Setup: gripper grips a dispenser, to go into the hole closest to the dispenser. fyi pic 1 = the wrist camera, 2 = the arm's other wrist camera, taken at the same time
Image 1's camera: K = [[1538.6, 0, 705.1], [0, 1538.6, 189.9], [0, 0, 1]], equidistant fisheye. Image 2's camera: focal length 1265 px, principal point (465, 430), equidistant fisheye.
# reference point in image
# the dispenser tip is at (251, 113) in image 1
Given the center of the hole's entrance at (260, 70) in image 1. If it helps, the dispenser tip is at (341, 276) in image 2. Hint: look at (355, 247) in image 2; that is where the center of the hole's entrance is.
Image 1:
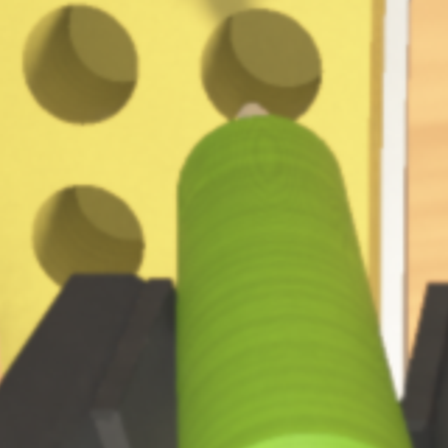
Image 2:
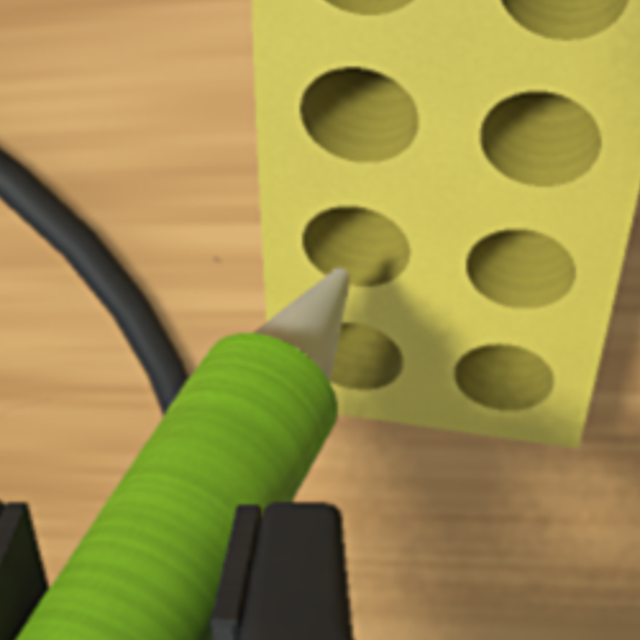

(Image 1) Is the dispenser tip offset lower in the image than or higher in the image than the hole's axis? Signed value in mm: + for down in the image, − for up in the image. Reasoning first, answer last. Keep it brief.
Tip at (251, 113), hole at (260, 70)
Gap along the axis ≈ 8.0 mm
Pushed straight in, it lands at (263, 94)
Its miss has a component of 24.7 px down in the image
Scale that way ≈ 9.02 px/mm
Offset = 24.7 / 9.02 = 2.7 mm
Answer: 2.7

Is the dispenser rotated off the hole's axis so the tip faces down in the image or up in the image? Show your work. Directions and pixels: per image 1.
Tip at (251, 113)
50 mm back along its center line: (280, 354)
If it were straight, that would be at (148, 294)
The difference has a component of 70.9 px down in the image
At about 12.65 px/mm, that's 70.9 / 12.65 = 5.6 mm
Its rear end leans asin(5.6 / 50) = 6° that way, so its tip points up in the image
Answer: up

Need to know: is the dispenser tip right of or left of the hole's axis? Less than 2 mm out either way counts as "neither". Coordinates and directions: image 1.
neither
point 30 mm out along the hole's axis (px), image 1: (210, 149)
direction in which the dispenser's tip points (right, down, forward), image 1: [-0.31, -0.40, 0.86]
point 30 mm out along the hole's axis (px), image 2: (306, 437)
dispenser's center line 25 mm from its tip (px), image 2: (253, 417)
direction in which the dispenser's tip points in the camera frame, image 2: [0.30, -0.67, 0.68]
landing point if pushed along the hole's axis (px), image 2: (354, 230)
